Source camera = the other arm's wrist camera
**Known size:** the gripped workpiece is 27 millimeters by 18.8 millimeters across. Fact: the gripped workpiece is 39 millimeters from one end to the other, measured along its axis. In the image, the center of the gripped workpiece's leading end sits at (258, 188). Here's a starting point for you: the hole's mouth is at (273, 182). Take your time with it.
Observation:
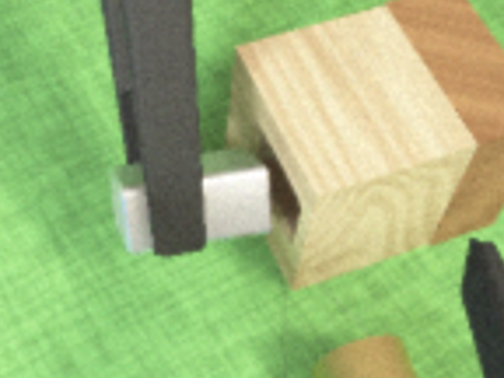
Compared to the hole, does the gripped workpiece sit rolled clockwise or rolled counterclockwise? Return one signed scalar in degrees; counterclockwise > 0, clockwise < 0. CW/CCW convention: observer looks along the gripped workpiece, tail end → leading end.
41
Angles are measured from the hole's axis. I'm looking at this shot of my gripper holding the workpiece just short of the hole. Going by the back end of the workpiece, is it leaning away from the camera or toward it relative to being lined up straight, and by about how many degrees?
Away from the camera, 3°
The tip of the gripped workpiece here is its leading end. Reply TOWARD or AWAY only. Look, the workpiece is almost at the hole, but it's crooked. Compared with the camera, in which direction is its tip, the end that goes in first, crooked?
TOWARD
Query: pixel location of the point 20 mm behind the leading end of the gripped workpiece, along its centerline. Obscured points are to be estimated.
(187, 199)
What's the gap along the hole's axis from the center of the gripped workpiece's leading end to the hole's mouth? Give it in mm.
5.2 mm
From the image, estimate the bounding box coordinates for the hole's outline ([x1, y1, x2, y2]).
[250, 123, 298, 241]
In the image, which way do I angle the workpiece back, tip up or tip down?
Tip up
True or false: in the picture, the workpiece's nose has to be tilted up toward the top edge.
True
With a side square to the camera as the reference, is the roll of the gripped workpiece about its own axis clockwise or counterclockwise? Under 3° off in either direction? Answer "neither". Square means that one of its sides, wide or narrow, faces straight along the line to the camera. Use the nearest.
clockwise
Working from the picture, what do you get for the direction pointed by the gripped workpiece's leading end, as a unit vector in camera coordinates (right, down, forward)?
[0.97, -0.16, 0.19]
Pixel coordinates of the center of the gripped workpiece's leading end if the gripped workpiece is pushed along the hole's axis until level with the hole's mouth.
(275, 183)
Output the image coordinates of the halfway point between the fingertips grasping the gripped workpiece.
(169, 235)
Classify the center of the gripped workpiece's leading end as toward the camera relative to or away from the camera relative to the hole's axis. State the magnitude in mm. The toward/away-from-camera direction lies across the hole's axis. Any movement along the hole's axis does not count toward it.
Can't tell exactly from this view: somewhere between 9.0 mm toward and 4.0 mm away. I'd look again from closer, or from another side.
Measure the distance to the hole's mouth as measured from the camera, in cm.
26.7 cm
